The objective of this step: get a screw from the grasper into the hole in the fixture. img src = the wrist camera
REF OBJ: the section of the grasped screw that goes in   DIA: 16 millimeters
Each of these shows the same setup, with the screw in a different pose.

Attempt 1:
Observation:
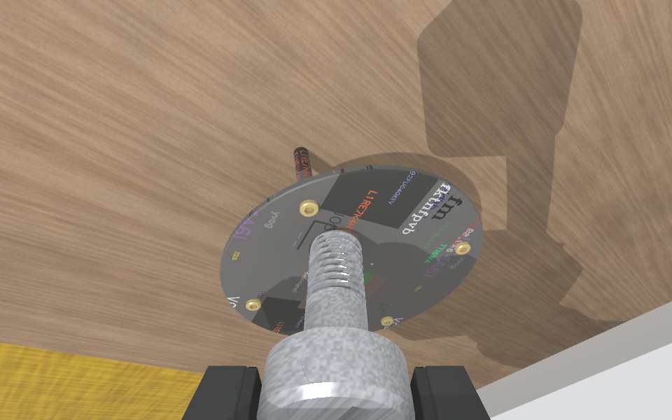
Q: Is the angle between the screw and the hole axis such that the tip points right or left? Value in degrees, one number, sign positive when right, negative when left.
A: 7.9
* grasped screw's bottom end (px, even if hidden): [335, 248]

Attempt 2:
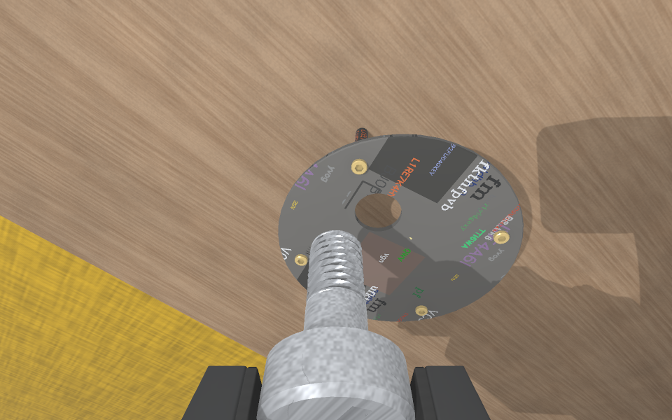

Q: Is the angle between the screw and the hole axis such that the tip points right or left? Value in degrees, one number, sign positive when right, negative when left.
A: -5.4

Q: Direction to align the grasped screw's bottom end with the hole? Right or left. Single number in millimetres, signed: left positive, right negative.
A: -13
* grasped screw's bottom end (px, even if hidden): [335, 248]
